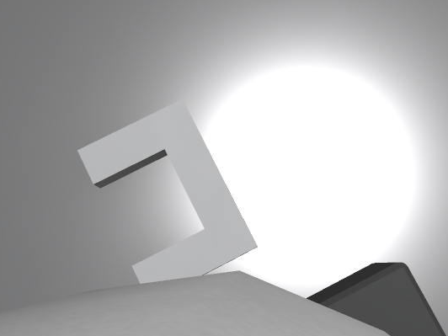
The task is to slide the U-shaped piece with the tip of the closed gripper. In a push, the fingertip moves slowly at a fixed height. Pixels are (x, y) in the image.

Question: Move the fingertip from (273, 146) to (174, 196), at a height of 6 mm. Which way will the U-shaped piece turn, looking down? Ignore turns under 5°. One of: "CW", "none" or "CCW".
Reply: none
